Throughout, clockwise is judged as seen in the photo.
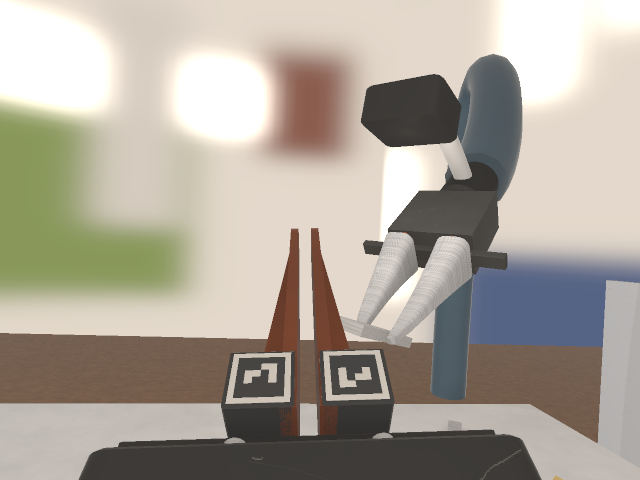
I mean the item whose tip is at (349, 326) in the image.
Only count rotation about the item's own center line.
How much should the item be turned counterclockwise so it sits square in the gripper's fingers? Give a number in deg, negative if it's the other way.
6
